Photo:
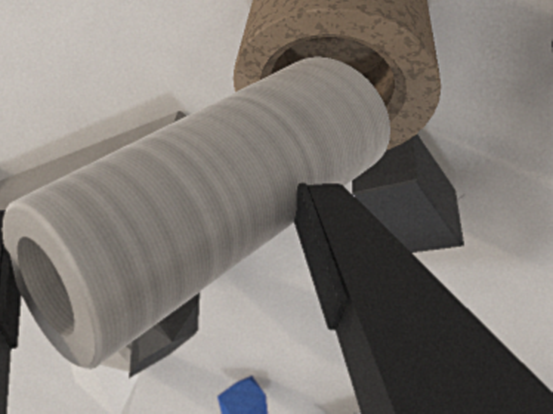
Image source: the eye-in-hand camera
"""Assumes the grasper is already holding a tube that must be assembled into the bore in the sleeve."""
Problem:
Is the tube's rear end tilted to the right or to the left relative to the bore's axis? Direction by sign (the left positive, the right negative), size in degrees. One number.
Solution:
30
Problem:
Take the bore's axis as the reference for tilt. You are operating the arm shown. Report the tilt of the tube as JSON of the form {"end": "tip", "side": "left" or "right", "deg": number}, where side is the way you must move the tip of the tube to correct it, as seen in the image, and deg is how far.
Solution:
{"end": "tip", "side": "left", "deg": 30}
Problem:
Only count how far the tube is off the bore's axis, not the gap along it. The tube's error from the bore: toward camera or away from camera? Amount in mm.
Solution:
Toward camera, 1.6 mm.
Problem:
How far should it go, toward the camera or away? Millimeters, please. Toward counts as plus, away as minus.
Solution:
-1.6 mm
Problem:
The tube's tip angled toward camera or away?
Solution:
away
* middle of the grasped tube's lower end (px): (328,114)
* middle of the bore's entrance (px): (329,89)
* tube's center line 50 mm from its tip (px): (139,228)
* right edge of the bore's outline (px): (394,94)
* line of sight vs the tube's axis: 40 deg
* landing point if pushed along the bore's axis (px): (330,83)
